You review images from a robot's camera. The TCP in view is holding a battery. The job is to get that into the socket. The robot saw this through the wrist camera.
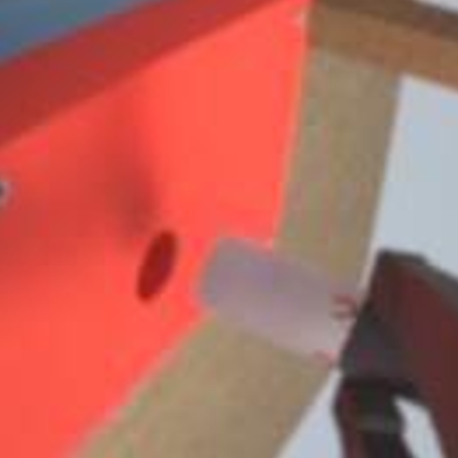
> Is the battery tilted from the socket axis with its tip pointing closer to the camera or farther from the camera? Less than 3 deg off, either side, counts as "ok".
ok
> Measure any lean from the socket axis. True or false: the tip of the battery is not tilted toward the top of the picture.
False
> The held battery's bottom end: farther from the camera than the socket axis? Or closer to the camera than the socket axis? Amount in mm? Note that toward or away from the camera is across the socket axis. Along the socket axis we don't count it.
Closer, 8 mm
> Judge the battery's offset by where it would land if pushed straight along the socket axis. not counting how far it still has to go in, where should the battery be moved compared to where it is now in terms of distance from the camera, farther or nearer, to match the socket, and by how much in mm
farther, 8 mm
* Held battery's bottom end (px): (213, 267)
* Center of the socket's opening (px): (159, 266)
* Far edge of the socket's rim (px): (173, 272)
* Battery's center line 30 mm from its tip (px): (364, 336)
